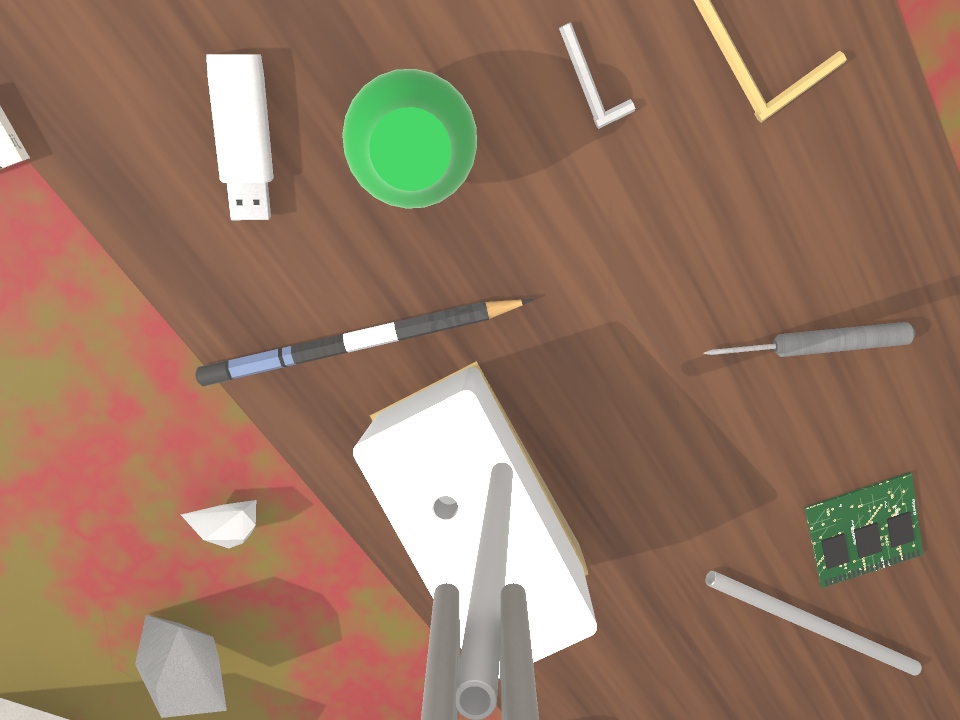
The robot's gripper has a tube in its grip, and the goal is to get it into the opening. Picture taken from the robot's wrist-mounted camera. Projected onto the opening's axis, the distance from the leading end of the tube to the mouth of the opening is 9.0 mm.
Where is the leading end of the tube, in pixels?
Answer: [502, 472]
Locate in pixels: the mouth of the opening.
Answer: [445, 508]
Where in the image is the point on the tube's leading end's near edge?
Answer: [503, 462]
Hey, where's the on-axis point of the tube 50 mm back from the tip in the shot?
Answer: [494, 536]
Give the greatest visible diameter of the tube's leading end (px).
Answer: 22 px
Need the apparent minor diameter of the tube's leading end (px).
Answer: 21 px
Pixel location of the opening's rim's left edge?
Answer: [433, 506]
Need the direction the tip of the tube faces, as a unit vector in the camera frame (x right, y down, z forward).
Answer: [0.06, -0.15, 0.99]
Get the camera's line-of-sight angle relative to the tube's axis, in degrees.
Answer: 17.2°
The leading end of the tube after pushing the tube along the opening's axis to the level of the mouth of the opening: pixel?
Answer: [502, 464]
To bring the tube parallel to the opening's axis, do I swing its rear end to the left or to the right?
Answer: Right
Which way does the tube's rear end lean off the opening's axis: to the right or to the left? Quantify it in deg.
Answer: Left, 2.0°
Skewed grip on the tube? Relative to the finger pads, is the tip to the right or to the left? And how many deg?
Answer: Right, 3.7°
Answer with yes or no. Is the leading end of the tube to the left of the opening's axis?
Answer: No
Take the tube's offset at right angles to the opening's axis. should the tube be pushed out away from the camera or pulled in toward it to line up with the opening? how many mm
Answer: pushed out away from the camera, 16.4 mm
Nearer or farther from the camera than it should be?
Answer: nearer
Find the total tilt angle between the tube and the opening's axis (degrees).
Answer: 2.0°
